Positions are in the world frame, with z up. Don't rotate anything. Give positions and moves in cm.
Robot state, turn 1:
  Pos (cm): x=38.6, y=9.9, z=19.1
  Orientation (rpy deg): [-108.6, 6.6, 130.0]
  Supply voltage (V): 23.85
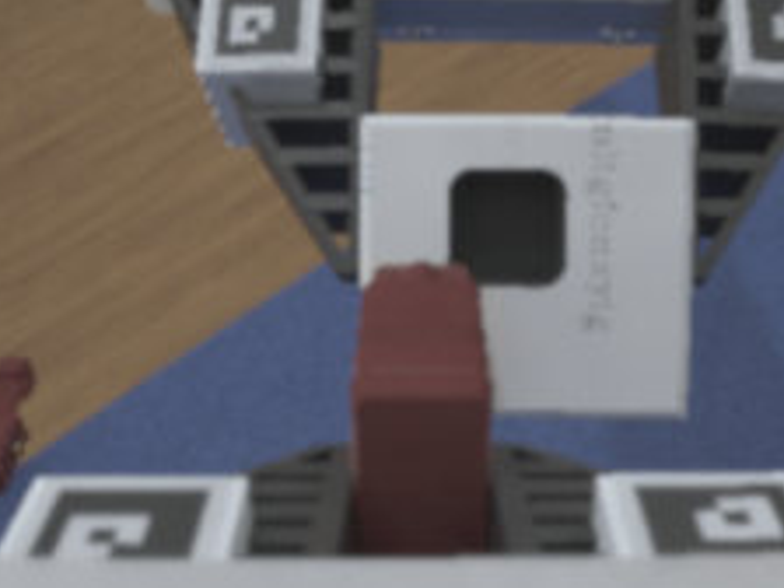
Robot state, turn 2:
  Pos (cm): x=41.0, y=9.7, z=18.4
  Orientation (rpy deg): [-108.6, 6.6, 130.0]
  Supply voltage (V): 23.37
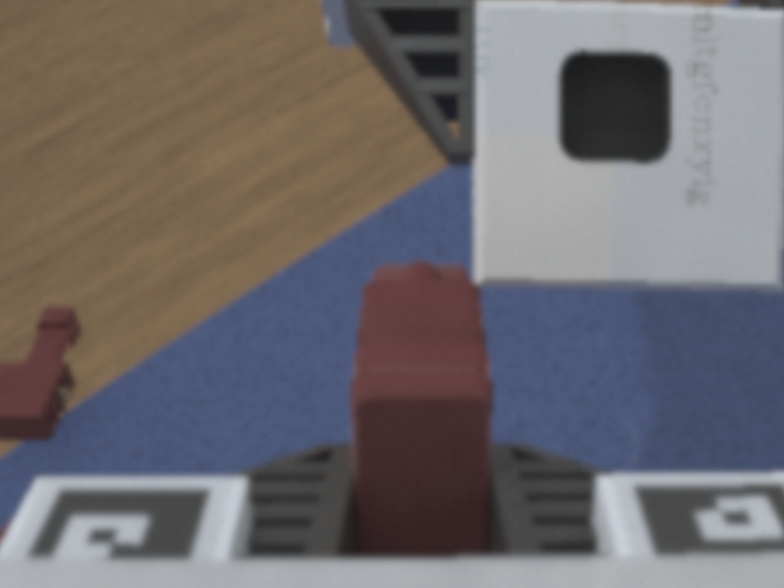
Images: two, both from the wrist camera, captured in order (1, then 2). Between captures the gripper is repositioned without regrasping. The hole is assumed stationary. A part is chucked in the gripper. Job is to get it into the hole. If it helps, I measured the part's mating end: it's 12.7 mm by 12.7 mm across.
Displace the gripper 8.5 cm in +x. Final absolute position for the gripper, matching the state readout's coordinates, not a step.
x=49.5, y=9.7, z=18.4
